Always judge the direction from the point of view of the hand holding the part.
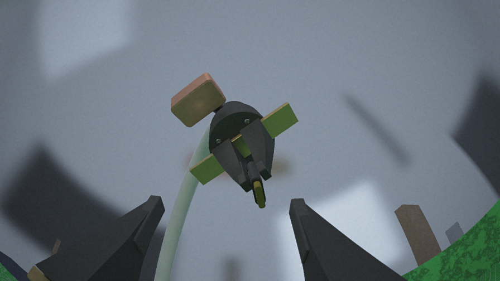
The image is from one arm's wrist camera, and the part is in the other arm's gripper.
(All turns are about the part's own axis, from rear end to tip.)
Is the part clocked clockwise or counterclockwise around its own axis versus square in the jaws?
Counterclockwise
